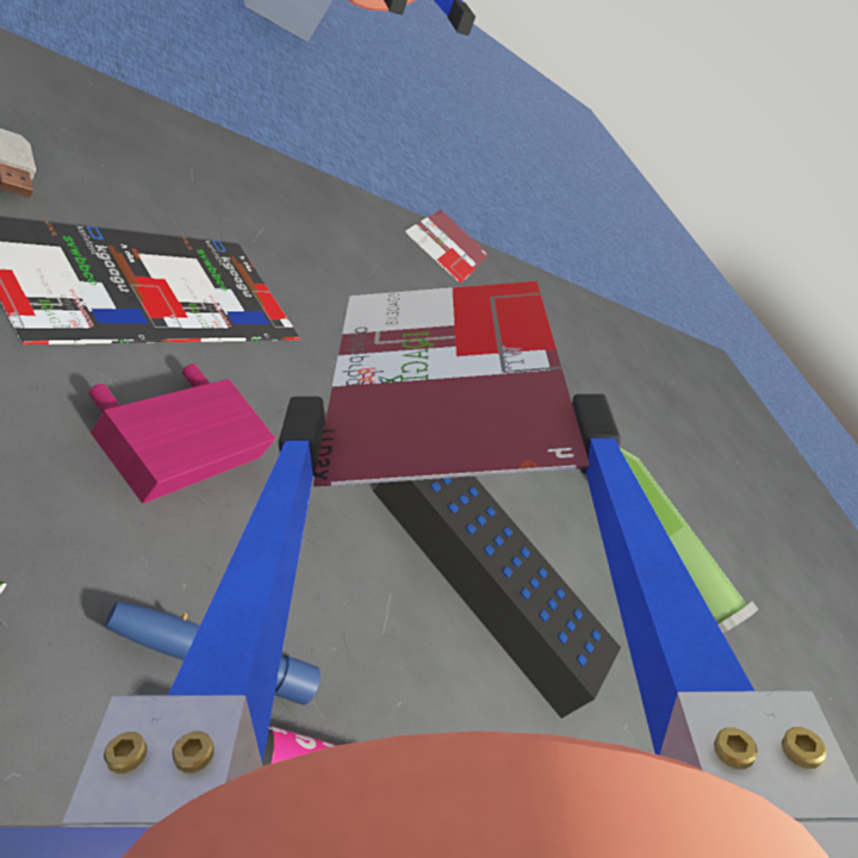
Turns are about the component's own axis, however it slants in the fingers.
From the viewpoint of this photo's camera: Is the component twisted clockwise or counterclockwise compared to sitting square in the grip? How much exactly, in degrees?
counterclockwise, 4°
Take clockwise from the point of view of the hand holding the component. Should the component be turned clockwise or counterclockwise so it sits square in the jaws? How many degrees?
clockwise, 4°
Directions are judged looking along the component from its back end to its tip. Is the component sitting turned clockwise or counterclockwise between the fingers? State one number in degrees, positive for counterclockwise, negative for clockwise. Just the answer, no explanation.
4
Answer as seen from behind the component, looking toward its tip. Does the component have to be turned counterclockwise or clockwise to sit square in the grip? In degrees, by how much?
clockwise, 4°
